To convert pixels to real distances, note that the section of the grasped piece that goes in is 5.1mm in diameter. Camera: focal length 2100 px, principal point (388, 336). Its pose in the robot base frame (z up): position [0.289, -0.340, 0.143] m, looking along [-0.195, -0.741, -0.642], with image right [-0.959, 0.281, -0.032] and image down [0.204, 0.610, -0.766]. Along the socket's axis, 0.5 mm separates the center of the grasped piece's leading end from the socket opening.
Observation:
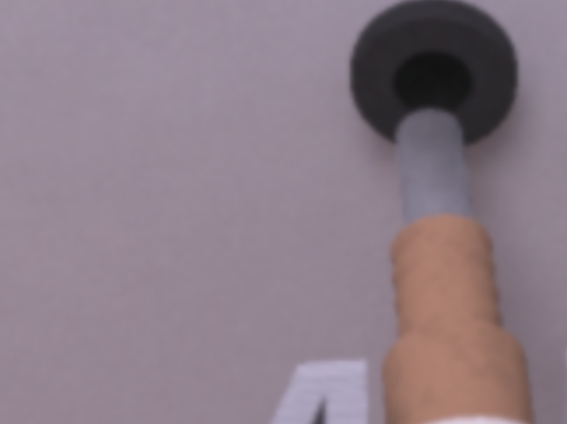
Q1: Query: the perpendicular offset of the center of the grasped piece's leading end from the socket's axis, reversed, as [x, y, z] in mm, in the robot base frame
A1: [-0.4, 0.1, 3.9]

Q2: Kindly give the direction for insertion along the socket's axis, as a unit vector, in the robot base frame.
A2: [-0.32, -0.95, 0.00]

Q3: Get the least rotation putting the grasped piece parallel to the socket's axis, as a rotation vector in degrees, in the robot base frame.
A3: [9, -3, -5]

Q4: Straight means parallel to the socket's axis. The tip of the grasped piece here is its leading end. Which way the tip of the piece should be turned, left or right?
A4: It should be turned to the right.

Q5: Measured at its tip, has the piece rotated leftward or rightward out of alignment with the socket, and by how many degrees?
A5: Leftward, 6°

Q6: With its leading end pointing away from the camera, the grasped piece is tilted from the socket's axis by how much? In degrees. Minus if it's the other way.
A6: -9

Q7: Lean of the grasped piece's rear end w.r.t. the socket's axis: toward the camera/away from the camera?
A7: away

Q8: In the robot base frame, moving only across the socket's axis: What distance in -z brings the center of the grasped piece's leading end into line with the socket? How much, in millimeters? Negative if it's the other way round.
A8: -4

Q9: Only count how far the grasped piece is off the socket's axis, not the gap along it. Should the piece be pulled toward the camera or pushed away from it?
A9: pulled

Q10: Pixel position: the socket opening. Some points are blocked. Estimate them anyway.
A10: (433, 85)

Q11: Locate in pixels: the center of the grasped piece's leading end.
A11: (428, 132)

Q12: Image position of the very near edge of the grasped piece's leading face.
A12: (430, 108)

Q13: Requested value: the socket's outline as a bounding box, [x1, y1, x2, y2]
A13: [395, 53, 471, 117]

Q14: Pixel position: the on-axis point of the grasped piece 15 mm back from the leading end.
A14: (444, 275)

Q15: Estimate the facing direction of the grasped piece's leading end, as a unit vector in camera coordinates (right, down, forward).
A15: [-0.06, -0.75, 0.65]

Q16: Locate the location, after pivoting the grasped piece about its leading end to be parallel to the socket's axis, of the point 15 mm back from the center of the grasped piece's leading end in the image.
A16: (424, 251)

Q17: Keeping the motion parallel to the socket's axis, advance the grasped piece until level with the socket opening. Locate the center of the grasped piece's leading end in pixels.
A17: (428, 128)
